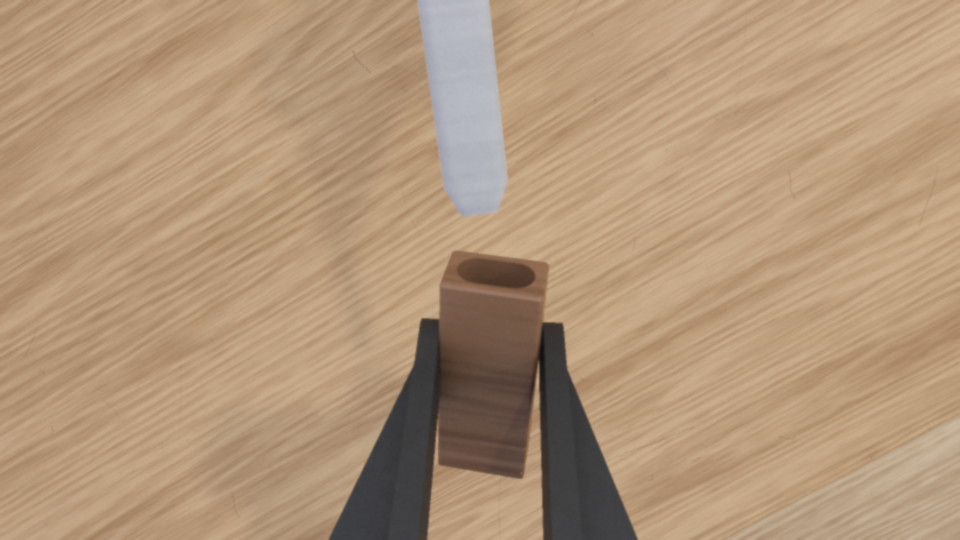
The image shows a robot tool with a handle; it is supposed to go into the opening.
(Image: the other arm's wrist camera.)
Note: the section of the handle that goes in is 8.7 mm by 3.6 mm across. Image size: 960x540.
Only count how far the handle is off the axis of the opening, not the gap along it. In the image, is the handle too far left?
Yes
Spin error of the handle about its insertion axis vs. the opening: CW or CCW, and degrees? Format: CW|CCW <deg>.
CCW 14
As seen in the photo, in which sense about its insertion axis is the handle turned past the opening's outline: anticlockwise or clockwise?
anticlockwise
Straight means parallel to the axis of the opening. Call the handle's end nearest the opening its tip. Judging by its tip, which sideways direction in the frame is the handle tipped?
Right
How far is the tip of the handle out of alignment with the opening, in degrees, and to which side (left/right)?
9 degrees, right
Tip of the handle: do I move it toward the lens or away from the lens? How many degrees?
Away from the lens, 11°
